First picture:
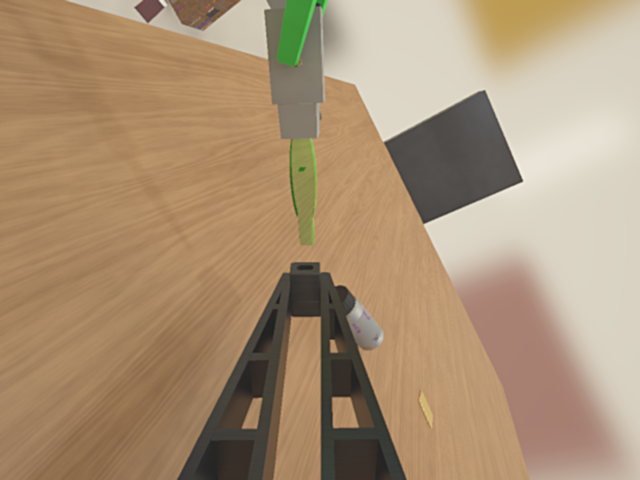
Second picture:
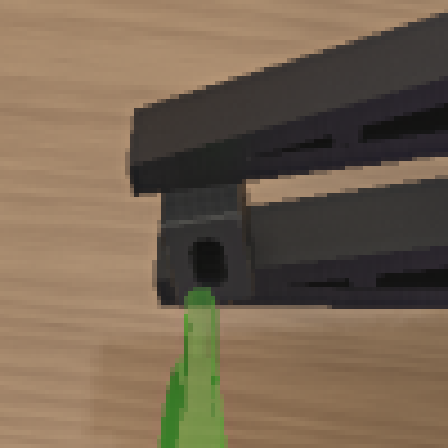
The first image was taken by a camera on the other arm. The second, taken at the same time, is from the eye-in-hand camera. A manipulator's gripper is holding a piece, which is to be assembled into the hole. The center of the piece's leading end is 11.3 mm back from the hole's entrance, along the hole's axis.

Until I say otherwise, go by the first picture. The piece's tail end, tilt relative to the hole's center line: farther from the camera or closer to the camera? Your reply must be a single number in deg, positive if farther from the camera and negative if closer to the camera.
2

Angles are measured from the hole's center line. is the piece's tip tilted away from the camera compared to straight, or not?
no

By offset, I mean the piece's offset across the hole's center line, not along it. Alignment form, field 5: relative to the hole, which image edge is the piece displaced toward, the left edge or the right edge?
Right edge

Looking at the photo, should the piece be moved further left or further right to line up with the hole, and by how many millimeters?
Further left, 1.3 mm

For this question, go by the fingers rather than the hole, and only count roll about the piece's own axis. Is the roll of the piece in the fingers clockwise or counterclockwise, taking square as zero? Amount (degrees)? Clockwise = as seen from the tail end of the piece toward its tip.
Counterclockwise, 6°
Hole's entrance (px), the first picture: (305, 267)
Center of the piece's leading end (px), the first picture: (307, 243)
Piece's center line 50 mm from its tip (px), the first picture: (300, 123)
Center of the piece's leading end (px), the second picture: (201, 309)
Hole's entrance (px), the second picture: (208, 263)
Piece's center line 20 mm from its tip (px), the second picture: (197, 423)
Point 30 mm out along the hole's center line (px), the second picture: (213, 418)
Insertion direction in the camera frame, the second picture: [0.00, -0.65, 0.76]
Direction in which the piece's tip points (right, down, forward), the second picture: [0.04, -0.67, 0.74]
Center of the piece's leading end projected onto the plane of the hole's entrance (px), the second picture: (200, 256)
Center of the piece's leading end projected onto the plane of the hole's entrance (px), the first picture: (308, 266)

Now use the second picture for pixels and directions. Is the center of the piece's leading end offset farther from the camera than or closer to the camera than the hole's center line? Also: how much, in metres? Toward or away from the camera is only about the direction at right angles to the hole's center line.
Closer, 0.0011 m

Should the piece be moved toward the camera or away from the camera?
away from the camera
